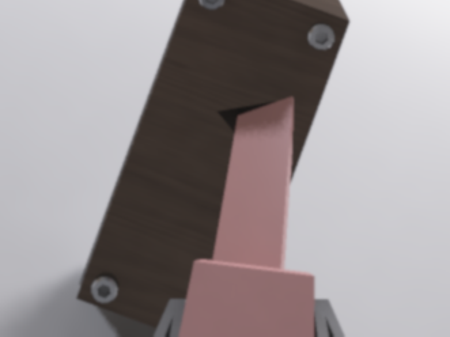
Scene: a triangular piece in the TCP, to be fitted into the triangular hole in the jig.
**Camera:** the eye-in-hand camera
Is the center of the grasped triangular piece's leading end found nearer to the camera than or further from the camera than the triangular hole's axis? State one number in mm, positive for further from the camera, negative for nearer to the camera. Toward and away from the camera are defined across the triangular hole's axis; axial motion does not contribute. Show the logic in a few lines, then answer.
Leading end at (274, 118), triangular hole at (249, 123)
Gap along the axis ≈ 11.6 mm
Pushed straight in, it lands at (272, 92)
Its miss has a component of 30.0 px nearer to the camera
Scale that way ≈ 4.24 px/mm
Offset = 30.0 / 4.24 = 7.1 mm
So: -7.1
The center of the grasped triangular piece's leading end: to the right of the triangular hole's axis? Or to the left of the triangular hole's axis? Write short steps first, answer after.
Leading end at (274, 118), triangular hole at (249, 123)
Gap along the axis ≈ 11.6 mm
Pushed straight in, it lands at (272, 92)
Its miss has a component of 24.2 px to the right
Scale that way ≈ 4.25 px/mm
Offset = 24.2 / 4.25 = 5.7 mm
So: Right
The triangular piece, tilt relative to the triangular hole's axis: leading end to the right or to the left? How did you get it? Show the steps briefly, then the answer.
Leading end at (274, 118)
30 mm back along its center line: (258, 267)
If it were straight, that would be at (282, 214)
The difference has a component of 25.4 px to the left
At about 6.08 px/mm, that's 25.4 / 6.08 = 4.2 mm
Its tail end leans asin(4.2 / 30) = 8° that way, so its leading end points to the right
So: Right
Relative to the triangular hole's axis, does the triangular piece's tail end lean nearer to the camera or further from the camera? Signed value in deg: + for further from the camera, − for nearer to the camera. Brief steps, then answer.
If it were straight, the triangular piece would be seen about 28° from end-on
It's seen about 48° from end-on
Its tail end leans 48 - 28 = 20° further from the camera, so its leading end points nearer to the camera
So: 20
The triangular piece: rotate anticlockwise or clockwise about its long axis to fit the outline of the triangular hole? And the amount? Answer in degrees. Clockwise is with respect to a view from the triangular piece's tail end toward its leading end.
Clockwise, 20°
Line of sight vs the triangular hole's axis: 28°
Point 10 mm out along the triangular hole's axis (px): (249, 147)
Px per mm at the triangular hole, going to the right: 4.2
